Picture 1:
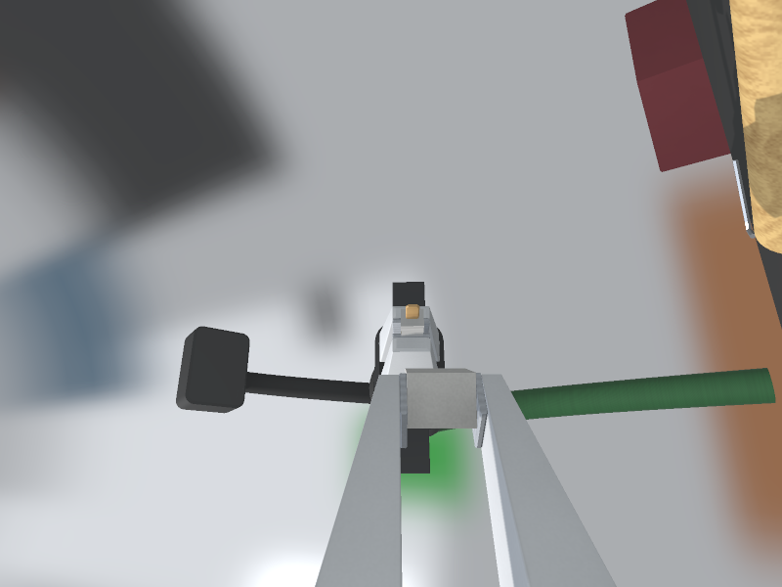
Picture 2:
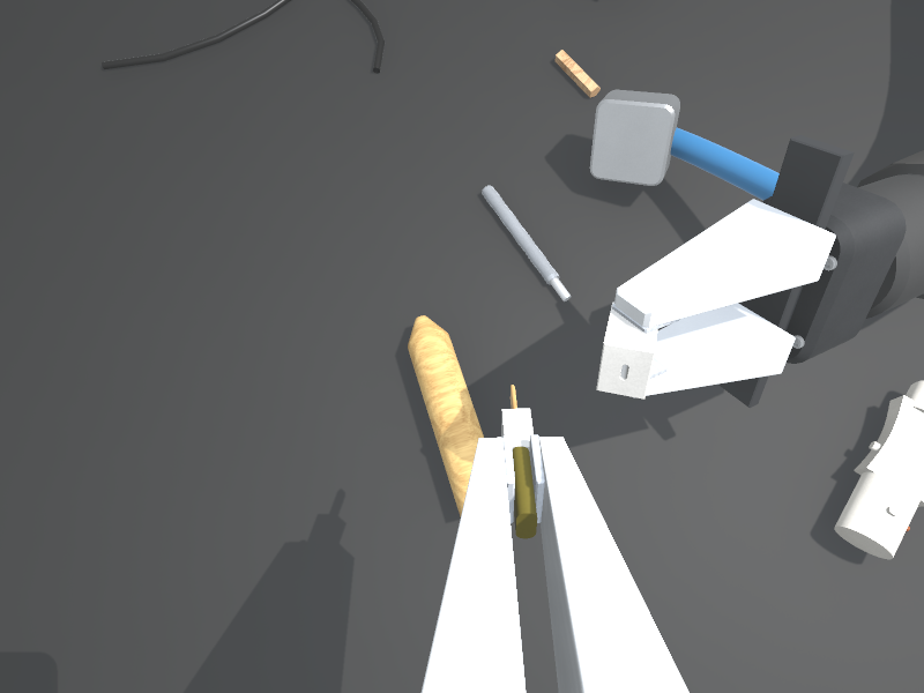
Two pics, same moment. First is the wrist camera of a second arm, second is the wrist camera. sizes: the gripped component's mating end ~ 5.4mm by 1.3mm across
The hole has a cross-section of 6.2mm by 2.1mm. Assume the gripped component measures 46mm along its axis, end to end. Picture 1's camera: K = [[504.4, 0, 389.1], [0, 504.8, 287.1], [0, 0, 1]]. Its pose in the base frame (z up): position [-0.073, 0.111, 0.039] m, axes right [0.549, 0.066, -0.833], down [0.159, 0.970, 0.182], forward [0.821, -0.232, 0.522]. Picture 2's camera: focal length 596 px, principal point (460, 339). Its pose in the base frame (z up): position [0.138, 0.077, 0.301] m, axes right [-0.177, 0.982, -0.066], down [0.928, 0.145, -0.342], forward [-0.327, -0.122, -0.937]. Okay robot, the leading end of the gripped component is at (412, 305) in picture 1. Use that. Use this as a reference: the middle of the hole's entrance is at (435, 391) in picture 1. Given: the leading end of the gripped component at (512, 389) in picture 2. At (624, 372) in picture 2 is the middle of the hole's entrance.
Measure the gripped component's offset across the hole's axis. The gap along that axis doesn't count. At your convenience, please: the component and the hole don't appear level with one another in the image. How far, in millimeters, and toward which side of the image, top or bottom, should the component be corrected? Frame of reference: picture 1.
Toward the bottom, 30.2 mm
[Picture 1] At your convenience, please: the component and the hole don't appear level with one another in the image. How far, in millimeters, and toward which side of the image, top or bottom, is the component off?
Toward the top, 30.2 mm
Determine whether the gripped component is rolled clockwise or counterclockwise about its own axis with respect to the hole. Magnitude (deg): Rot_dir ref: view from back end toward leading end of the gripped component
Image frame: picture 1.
0.0 degrees
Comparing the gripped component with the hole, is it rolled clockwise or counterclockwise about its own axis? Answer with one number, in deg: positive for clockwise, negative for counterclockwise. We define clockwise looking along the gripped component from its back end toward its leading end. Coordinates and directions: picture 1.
0.0
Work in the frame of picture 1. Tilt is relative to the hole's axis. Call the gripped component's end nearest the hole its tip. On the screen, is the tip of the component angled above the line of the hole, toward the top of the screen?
Yes
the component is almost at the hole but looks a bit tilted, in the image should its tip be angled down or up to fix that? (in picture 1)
its tip should be angled down.
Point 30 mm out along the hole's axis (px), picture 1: (429, 384)
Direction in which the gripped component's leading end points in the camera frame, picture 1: [-0.03, -0.41, -0.91]
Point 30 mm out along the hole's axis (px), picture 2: (613, 440)
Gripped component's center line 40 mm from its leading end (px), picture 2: (524, 504)
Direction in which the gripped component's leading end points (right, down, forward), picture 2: [0.00, -0.62, 0.79]
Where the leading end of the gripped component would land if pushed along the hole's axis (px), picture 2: (530, 340)
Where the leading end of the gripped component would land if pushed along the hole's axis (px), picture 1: (415, 300)
